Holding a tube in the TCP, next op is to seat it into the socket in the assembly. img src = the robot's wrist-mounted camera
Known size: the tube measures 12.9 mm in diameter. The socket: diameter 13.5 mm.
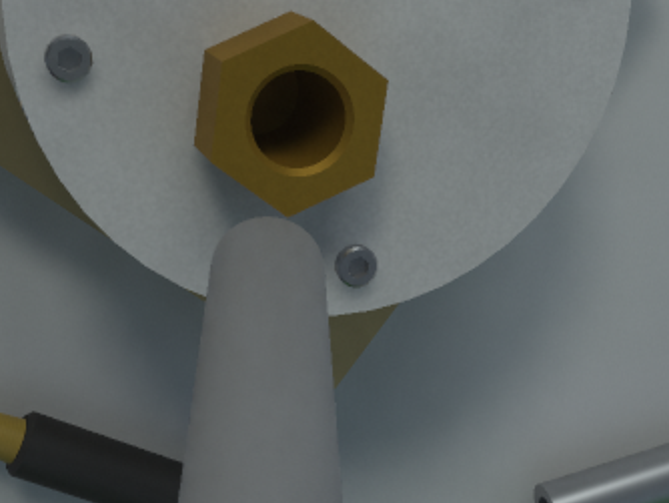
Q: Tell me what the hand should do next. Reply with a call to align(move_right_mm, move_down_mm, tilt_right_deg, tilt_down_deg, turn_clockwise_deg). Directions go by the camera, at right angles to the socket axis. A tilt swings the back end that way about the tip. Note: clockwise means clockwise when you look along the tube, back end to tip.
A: align(13.5, -10.0, 14, -4, 0)

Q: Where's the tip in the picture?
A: [267, 271]

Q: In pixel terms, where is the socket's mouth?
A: [300, 121]

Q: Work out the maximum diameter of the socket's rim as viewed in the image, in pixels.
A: 99 px

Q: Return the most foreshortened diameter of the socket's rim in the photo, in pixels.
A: 94 px

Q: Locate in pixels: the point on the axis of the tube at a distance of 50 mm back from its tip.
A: [261, 482]

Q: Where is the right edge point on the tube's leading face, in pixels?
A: [324, 271]

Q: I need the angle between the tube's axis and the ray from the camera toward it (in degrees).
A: 20°

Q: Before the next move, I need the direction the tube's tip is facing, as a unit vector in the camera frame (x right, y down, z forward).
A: [-0.04, -0.40, 0.91]

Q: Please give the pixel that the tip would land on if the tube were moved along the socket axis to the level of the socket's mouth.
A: [205, 199]
